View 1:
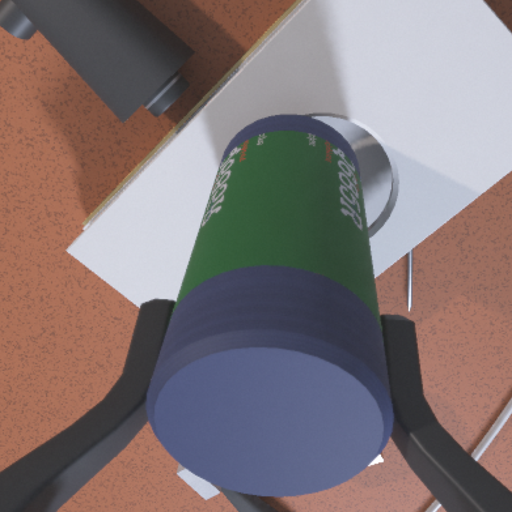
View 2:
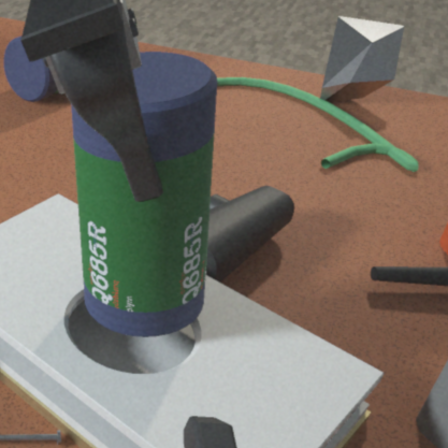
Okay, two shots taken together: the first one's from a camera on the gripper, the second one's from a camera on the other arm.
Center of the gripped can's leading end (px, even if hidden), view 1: x=289, y=175
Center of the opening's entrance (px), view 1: x=321, y=187
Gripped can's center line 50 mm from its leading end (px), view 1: x=281, y=274
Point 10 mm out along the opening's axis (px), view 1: x=321, y=199
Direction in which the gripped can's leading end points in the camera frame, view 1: [0.06, -0.48, 0.87]
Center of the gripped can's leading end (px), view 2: x=143, y=300
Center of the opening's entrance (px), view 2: x=131, y=323
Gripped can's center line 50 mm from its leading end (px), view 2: x=142, y=192
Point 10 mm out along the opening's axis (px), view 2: x=134, y=303
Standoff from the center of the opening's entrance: 2.7 mm
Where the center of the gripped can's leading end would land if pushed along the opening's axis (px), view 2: x=142, y=305
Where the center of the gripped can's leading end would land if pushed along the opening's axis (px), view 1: x=289, y=172

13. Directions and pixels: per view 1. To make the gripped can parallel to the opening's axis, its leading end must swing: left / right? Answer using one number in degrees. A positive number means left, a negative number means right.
1

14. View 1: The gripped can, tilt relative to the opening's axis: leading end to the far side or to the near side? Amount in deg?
Near side, 7°

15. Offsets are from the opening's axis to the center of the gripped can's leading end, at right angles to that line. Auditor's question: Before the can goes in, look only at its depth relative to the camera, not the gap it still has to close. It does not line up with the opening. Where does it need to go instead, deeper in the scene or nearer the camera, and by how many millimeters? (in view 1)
Deeper in the scene, 5.4 mm

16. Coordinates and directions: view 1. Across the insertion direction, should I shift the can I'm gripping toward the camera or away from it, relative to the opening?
I should shift it away from the camera.

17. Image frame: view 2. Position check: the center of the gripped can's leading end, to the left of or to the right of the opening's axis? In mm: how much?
Right, 2.9 mm

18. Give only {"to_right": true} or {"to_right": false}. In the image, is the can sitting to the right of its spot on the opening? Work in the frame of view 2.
{"to_right": true}

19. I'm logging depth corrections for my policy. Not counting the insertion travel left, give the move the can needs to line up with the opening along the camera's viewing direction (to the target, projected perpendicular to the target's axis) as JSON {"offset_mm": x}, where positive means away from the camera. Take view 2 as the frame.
{"offset_mm": -11.4}

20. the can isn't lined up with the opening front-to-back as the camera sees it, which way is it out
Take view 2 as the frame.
back, away from the camera
